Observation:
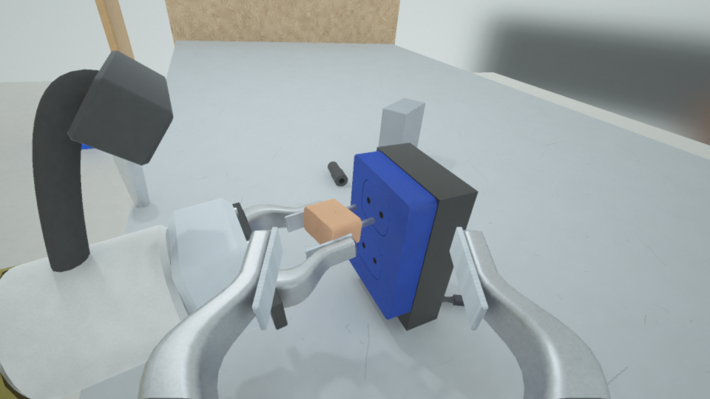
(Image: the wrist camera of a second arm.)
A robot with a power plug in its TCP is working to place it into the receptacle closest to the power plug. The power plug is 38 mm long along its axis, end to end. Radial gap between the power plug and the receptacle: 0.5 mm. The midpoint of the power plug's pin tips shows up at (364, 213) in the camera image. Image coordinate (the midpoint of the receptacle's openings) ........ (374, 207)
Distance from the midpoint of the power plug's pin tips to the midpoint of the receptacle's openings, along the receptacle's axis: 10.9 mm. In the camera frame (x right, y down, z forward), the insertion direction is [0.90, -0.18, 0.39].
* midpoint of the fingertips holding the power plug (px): (339, 225)
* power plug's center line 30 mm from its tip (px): (327, 225)
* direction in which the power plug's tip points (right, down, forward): [0.78, -0.23, 0.58]
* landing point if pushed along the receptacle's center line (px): (378, 210)
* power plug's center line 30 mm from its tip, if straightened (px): (323, 222)
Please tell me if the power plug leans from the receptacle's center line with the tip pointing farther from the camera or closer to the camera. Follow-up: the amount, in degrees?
farther, 12 deg
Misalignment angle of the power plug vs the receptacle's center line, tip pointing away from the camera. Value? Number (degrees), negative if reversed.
12
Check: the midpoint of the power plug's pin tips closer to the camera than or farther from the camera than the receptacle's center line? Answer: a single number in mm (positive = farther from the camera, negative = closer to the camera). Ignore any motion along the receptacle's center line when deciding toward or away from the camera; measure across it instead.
-5
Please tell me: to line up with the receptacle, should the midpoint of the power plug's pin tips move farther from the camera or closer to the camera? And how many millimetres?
farther, 5 mm
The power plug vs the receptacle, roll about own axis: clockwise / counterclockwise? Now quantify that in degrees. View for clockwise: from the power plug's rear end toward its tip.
counterclockwise, 2 deg
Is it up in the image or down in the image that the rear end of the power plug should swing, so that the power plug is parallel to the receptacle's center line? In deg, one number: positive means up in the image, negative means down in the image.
5
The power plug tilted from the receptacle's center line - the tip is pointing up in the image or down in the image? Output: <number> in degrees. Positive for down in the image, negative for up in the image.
-5
